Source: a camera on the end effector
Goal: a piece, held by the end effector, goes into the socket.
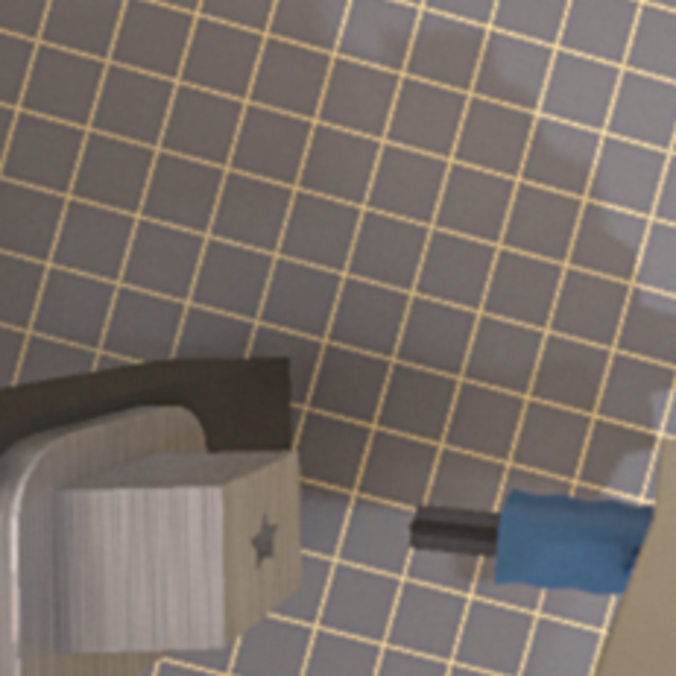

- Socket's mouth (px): [264, 541]
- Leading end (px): [414, 525]
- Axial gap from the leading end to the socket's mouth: 19 mm
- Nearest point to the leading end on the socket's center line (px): [406, 537]
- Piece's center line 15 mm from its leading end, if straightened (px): [520, 522]
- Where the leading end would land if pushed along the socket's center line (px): [276, 529]
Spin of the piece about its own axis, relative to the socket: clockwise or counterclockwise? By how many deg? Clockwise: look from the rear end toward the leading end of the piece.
Can't tell exactly from this view: somewhere between 12° clockwise and 18° counterclockwise. A closer look or another angle would help.
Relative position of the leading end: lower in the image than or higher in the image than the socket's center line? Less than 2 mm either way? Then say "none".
none
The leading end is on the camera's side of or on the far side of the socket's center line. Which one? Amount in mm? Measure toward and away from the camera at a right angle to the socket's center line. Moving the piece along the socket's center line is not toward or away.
3 mm to the far side
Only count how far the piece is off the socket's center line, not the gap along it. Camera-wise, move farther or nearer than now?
Nearer
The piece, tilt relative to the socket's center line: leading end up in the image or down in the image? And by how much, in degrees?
8° up
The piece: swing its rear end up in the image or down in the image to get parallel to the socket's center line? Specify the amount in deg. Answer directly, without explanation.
8° up
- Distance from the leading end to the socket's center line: 3 mm
